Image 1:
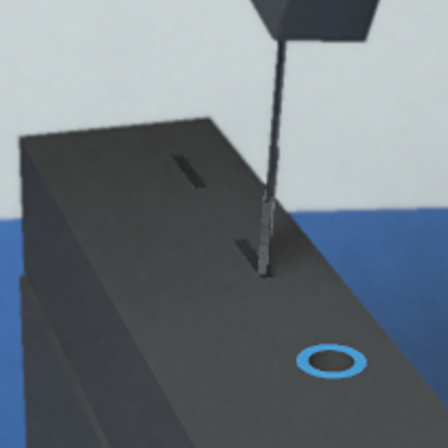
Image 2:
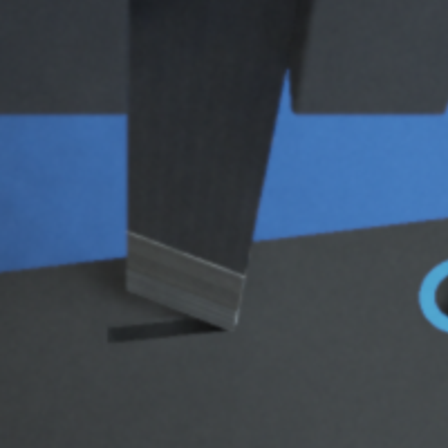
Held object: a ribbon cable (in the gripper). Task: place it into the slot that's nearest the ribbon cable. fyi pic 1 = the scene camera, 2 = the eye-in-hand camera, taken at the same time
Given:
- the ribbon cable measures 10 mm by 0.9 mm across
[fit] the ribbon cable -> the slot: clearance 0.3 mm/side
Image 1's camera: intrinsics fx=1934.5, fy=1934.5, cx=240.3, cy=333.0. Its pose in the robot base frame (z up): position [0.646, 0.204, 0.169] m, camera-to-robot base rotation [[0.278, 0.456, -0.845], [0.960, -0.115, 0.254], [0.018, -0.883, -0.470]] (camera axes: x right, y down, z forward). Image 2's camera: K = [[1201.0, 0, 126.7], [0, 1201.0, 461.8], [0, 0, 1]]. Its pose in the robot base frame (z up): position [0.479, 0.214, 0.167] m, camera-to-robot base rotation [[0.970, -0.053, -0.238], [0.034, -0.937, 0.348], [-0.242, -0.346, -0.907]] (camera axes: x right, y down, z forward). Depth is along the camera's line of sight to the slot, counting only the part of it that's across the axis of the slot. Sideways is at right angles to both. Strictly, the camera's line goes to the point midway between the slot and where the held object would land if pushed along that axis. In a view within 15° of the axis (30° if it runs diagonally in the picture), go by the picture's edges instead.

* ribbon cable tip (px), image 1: [265, 245]
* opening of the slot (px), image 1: [253, 256]
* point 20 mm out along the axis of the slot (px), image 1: [257, 89]
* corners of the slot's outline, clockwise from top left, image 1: [233, 238], [245, 236], [274, 275], [262, 277]
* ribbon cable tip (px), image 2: [181, 306]
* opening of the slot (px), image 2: [164, 327]
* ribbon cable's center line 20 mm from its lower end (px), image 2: [193, 181]
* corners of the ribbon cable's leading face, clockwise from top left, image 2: [130, 281], [236, 322], [232, 331], [126, 290]
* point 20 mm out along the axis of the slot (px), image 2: [106, 205]
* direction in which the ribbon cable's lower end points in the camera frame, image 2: [0.00, 0.32, 0.95]
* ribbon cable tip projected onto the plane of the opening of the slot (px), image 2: [186, 317]
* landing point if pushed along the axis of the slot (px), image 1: [265, 262]

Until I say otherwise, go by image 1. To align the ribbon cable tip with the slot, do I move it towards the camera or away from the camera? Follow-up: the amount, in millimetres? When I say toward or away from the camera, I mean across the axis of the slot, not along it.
1.6 mm away

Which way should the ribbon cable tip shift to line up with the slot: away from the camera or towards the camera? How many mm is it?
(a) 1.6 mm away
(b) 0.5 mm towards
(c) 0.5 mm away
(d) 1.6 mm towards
a

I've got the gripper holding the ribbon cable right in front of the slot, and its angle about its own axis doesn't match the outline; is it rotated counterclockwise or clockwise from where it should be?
It's rotated 23° clockwise from where it should be.

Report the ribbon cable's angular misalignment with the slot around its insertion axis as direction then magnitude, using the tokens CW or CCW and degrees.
CW 23

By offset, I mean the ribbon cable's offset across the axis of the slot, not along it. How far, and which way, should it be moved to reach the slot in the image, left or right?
1.3 mm left

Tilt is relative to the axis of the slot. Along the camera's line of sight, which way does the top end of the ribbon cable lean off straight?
Toward the camera

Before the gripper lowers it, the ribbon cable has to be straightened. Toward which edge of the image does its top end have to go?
Left

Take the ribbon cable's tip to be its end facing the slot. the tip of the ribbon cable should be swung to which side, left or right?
right

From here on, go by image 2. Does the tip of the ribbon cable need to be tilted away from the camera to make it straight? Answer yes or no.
no

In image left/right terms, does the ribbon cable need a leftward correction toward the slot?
Yes

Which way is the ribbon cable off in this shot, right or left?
It's off to the right.
